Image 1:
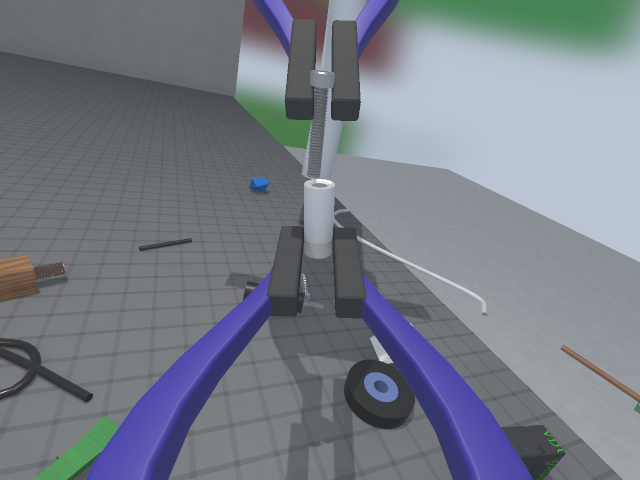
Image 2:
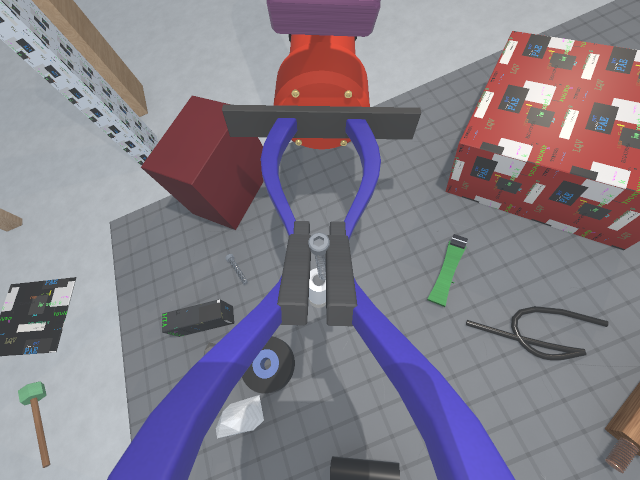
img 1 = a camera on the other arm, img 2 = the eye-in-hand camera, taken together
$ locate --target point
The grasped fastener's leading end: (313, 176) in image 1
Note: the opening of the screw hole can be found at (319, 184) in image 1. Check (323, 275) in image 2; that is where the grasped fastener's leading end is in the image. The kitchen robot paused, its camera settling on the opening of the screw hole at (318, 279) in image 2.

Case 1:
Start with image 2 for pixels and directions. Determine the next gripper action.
Tilt the grasped fastener's tail end 4° right, pivoting on its tip. Shift the grasped fastener 2.3 mm left and 0.8 mm toward the camera. Then guide it straight in.
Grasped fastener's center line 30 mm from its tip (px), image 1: (321, 86)
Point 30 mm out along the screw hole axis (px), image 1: (321, 96)
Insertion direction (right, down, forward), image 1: [-0.03, 0.88, 0.48]
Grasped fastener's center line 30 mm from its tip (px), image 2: (319, 246)
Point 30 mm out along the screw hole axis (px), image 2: (319, 253)
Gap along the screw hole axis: 3.2 mm
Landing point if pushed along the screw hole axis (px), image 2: (323, 278)
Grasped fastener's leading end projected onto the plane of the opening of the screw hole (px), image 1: (313, 184)
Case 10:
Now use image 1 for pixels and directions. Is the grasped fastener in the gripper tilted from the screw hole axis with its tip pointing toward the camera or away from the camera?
Away
